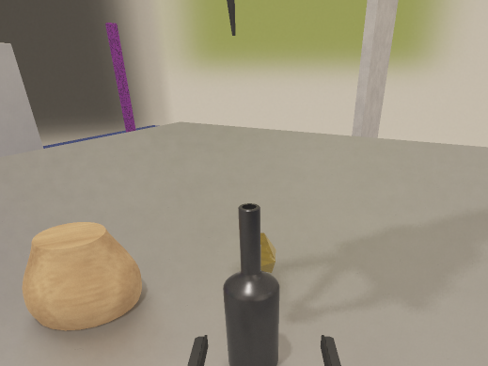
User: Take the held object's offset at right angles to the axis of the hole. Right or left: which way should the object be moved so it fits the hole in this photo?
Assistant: right
